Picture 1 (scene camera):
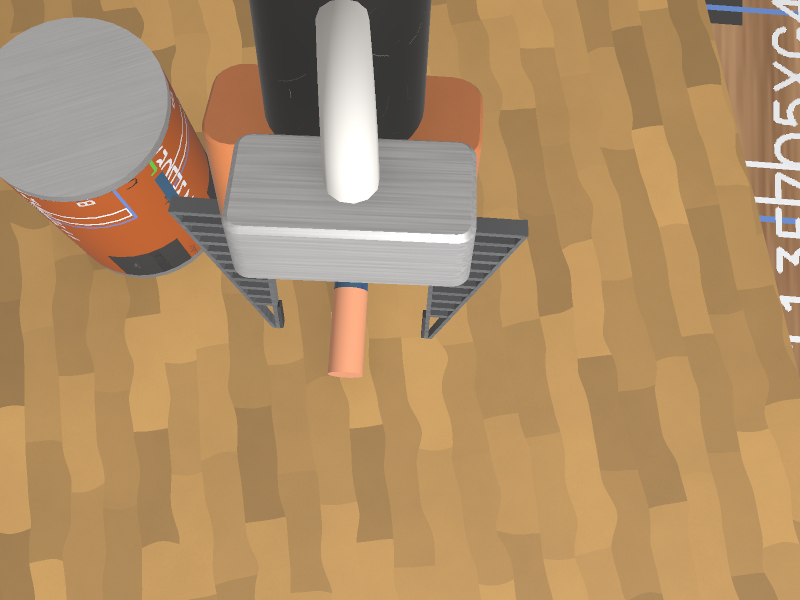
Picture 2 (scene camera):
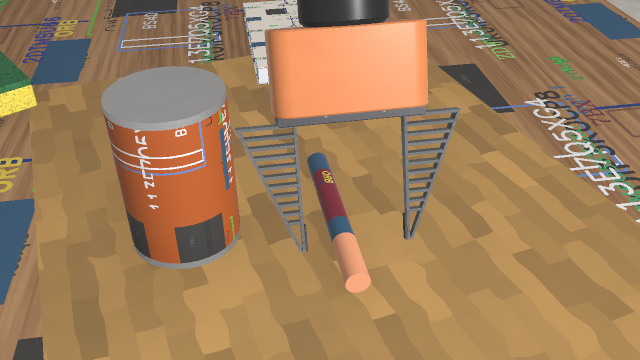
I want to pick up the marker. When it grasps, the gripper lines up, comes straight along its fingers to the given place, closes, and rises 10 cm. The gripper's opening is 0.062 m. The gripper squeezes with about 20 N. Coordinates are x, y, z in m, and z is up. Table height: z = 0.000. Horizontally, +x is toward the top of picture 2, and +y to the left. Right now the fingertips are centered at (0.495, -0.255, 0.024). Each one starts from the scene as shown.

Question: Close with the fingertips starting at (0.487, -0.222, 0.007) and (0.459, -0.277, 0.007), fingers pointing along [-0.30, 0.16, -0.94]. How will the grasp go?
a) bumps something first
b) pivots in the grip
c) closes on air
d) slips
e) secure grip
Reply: d

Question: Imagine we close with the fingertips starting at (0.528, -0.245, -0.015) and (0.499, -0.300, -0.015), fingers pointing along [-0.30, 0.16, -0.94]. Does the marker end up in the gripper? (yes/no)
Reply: no

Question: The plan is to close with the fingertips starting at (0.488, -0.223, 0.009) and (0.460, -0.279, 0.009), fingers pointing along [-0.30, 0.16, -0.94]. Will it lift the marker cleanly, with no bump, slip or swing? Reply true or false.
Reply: false

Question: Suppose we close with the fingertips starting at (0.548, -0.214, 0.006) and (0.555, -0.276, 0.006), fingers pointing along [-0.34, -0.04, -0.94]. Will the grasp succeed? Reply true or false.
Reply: true

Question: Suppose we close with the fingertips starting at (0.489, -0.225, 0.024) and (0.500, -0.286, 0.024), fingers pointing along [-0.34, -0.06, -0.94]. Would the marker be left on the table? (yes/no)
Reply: yes

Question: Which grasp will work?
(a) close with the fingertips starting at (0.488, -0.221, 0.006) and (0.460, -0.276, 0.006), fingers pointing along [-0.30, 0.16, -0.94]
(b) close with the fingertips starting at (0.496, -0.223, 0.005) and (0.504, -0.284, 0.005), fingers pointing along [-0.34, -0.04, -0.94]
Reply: (b)

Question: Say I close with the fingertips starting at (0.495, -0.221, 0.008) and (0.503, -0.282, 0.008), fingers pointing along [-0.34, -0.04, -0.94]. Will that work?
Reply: Yes.

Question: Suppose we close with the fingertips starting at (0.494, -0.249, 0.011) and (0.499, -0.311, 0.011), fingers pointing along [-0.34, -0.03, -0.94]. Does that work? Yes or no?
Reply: No

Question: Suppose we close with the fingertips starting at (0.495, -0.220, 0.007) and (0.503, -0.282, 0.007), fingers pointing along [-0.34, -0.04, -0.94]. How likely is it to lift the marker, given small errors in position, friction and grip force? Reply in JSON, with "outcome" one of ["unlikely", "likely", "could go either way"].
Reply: {"outcome": "likely"}

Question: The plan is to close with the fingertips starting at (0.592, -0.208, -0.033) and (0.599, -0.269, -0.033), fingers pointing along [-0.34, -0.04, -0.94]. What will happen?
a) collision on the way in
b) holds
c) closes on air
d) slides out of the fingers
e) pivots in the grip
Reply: a

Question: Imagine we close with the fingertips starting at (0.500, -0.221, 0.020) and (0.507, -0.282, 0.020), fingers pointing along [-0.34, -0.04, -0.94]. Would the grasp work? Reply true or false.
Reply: false

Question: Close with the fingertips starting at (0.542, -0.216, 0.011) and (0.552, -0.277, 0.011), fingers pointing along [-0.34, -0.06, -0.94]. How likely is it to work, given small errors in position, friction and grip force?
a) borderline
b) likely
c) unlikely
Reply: a

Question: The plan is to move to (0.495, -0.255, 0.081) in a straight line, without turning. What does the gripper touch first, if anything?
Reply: Nothing
